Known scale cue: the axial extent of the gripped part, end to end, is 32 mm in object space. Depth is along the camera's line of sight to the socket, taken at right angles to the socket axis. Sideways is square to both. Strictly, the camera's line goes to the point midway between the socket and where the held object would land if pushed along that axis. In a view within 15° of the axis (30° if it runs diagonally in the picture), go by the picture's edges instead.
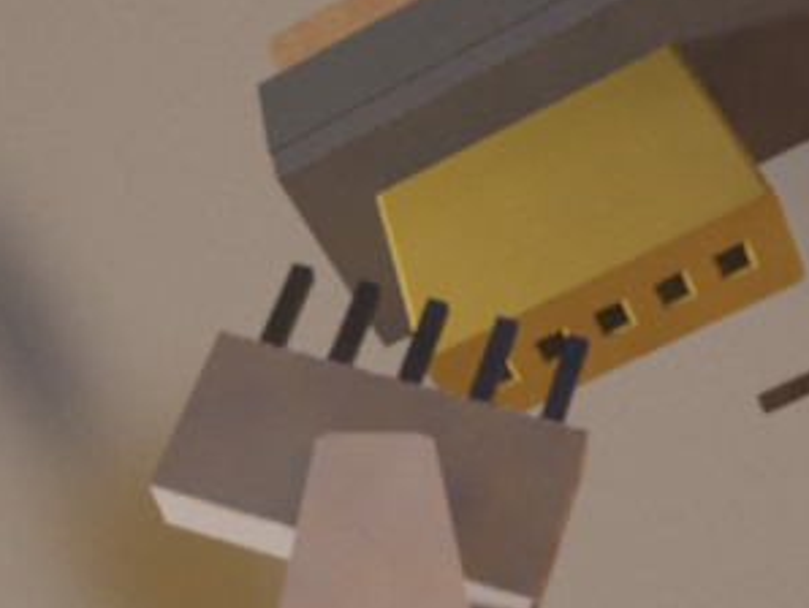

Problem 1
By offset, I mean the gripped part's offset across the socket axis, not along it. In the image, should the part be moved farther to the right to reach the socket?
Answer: Yes
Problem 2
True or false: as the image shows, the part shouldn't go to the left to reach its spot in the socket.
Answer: True
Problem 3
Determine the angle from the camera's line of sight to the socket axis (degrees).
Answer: 39.0
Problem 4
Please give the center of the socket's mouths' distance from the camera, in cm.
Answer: 18.3 cm
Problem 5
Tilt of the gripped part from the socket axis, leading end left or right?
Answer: Right
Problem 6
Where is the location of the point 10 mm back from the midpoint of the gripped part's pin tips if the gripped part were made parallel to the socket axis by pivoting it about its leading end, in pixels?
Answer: (454, 359)
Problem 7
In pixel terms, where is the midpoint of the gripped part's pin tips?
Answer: (438, 305)
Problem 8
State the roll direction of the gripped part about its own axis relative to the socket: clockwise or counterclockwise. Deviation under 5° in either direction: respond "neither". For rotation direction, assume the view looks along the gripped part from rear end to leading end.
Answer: Clockwise
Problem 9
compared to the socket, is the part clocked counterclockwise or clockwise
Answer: clockwise
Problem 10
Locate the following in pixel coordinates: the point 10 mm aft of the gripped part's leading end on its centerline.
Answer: (409, 380)
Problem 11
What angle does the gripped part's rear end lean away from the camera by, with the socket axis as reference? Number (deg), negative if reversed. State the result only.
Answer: +14.0
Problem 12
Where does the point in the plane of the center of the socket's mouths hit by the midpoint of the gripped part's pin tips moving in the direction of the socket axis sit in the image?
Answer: (422, 254)
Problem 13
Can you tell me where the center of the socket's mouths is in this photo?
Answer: (613, 320)
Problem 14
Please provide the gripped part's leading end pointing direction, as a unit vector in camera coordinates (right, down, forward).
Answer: [0.33, -0.85, 0.40]
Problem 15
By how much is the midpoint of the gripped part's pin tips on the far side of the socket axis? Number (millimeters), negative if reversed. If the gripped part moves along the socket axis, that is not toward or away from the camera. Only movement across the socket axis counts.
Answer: -20
